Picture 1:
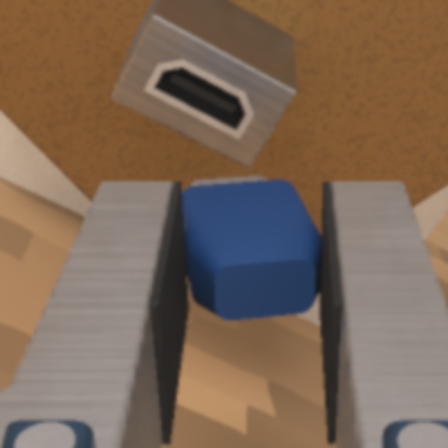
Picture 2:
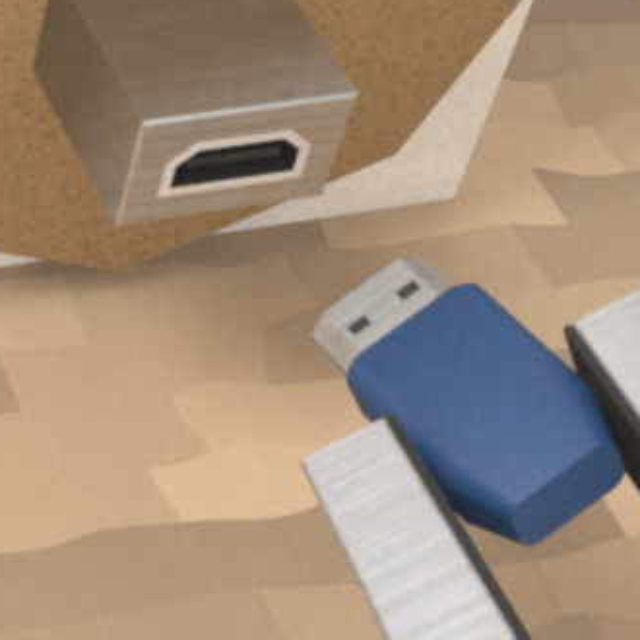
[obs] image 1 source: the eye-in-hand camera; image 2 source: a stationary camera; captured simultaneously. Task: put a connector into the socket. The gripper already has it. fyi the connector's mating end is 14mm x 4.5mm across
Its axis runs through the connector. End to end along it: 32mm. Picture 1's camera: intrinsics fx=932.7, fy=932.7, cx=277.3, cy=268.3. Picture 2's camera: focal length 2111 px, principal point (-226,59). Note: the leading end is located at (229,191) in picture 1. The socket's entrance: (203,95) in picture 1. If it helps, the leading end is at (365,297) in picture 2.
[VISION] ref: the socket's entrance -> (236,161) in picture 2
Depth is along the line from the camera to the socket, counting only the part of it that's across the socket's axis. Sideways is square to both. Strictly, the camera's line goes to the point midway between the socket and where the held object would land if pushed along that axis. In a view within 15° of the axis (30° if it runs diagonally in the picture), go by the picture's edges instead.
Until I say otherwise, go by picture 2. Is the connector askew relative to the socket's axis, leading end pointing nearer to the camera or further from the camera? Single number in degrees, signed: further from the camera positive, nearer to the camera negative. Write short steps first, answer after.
If it were straight, the connector would be seen about 57° from end-on
It's seen about 52° from end-on
Its tail end leans 57 - 52 = 5° nearer to the camera, so its leading end points further from the camera
=> 5
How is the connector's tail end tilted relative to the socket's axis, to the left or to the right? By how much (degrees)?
11° right
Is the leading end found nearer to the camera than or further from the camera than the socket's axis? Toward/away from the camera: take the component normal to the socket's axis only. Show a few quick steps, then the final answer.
Picture 2: leading end at (365,297), socket at (236,161)
Picture 1: leading end at (229,191), socket at (203,95)
Let g be the gap along the axis, d the offset away from picture 2's camera, and s the offset to the right in picture 2
s ≈ 4.0 mm
In picture 2 it looks 18.7 mm out along the axis: 0.79 g + 0.61 d - 0.01 s = 18.7
In picture 1 it looks 13.0 mm out along the axis: 0.39 g + 0.89 d - 0.25 s = 13.0
Solving: g = 17.5 mm, d = 8.1 mm
=> Further
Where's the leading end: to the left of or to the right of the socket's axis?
Right
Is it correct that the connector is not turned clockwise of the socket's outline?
Yes
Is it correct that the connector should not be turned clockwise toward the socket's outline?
No
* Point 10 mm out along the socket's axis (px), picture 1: (198,122)
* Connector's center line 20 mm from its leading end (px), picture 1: (249,247)
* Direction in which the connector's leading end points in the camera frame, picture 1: [-0.18, -0.43, 0.88]
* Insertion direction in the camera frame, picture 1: [0.00, -0.54, 0.84]
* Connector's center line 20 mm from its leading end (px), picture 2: (486,414)
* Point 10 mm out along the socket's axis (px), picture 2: (276,227)
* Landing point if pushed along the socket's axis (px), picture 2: (292,181)
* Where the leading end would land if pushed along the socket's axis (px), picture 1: (233,140)
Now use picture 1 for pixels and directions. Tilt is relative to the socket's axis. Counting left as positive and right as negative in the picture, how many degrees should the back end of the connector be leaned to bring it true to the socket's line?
9°
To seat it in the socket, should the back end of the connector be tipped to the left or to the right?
left
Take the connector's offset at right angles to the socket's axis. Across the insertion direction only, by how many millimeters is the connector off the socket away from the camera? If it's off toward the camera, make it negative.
+7.0 mm
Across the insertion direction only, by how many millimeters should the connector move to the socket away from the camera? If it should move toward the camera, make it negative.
-7.0 mm
